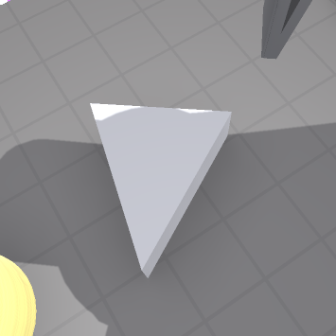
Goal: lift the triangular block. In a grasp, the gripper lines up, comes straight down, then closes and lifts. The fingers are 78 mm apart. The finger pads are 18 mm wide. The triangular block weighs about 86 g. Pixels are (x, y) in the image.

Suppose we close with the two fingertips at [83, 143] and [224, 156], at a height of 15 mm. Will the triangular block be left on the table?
No.
